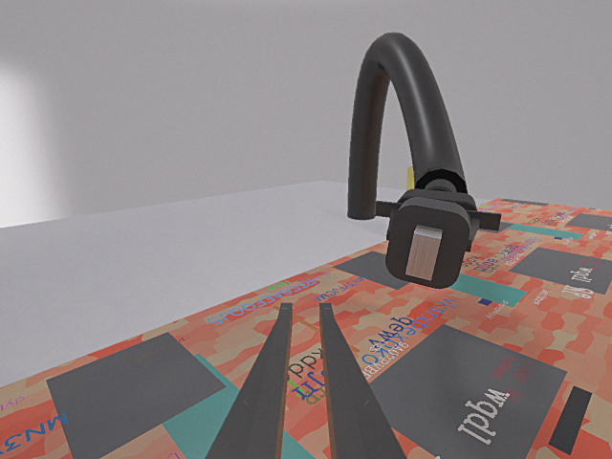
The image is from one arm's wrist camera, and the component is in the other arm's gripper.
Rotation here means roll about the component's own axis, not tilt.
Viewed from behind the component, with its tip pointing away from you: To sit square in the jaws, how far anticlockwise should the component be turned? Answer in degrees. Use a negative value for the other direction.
-4.5
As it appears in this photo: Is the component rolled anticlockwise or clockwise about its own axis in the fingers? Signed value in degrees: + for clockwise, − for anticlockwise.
4.5
